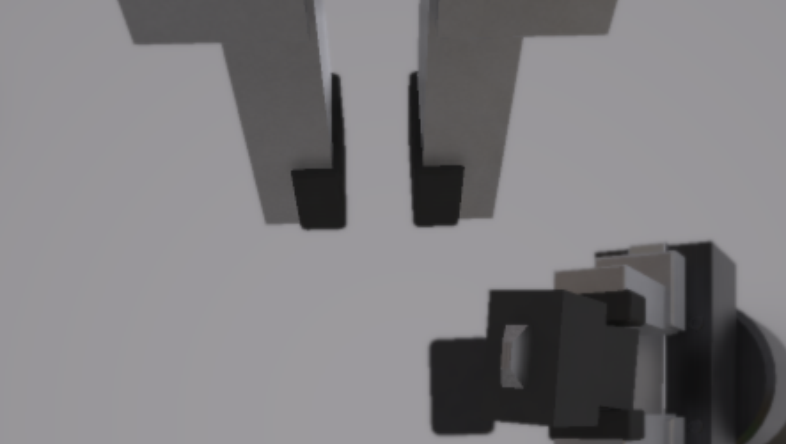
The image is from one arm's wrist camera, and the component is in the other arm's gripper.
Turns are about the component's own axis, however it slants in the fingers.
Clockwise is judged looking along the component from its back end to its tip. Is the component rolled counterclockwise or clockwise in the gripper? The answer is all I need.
counterclockwise
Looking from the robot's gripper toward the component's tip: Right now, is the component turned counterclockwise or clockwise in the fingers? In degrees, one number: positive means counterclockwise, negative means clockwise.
4.3
